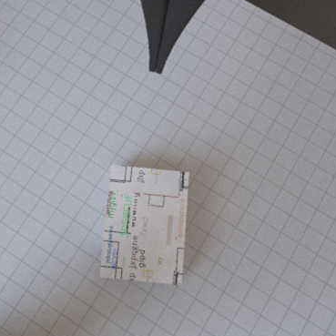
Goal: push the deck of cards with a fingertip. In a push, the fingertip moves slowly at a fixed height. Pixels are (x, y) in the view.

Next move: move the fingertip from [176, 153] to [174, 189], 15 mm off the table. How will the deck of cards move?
It slides, and turns clockwise by about 10° (seen from above).

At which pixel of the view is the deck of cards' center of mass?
[144, 224]

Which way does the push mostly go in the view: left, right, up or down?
down
